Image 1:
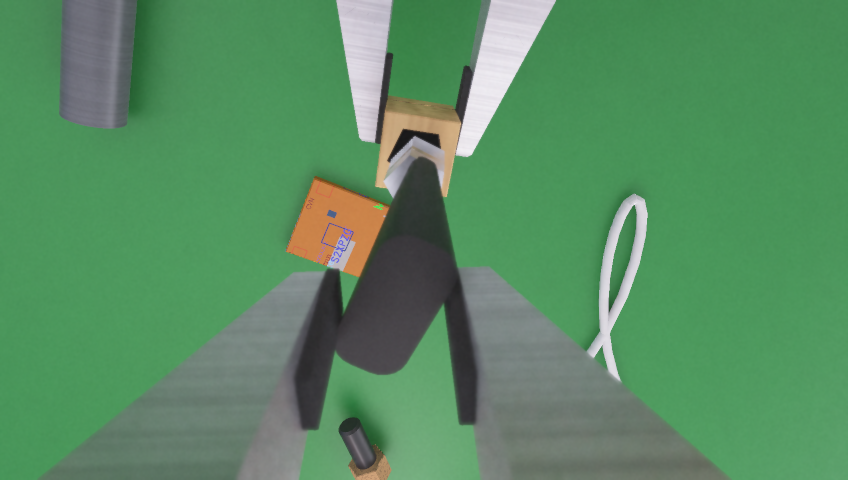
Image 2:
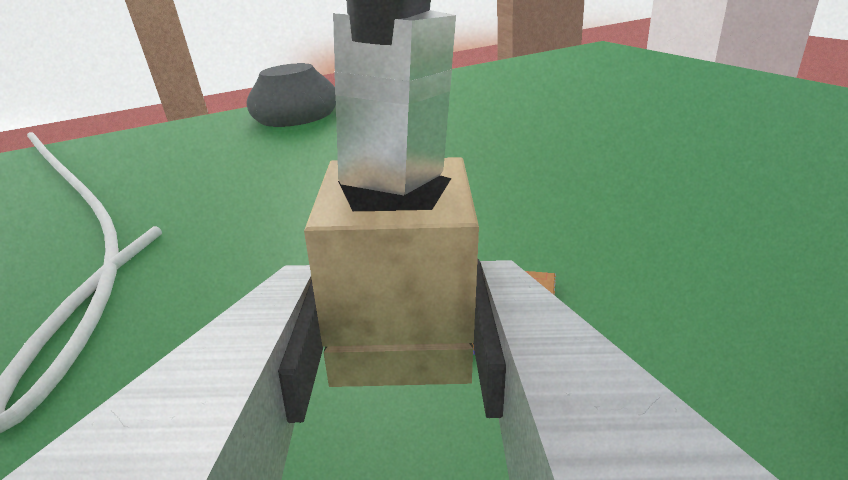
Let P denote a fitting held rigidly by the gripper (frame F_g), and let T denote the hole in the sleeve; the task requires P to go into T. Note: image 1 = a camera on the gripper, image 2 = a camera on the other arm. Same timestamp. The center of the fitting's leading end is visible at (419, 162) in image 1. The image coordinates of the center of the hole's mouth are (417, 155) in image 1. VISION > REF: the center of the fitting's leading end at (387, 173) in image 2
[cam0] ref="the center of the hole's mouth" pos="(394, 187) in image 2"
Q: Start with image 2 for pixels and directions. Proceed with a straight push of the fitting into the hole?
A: No. Swing the fitting's rear end 4 degrees left, pivoting on its tip. Roll it 17 degrees counterclockwise, as seen from its rear end. Shift the fitting 0.1 cm right and 0.2 cm closer to the camera. Then push it straight in.
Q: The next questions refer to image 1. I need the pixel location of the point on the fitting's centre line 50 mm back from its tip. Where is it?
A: (408, 225)
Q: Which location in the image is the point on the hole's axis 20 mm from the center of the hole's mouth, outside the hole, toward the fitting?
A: (418, 175)
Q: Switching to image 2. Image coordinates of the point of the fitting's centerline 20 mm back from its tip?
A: (390, 35)
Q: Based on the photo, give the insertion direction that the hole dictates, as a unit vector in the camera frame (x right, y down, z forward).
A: [0.02, 0.86, 0.51]
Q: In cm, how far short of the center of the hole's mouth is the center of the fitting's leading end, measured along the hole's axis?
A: 0.2 cm
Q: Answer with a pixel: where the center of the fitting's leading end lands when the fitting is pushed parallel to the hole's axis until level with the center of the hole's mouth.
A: (388, 183)
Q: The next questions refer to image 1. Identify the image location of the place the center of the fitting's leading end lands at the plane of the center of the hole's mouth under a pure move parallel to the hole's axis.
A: (419, 161)
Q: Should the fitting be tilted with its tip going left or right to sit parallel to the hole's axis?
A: Left
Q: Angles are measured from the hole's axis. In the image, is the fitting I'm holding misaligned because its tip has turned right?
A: Yes
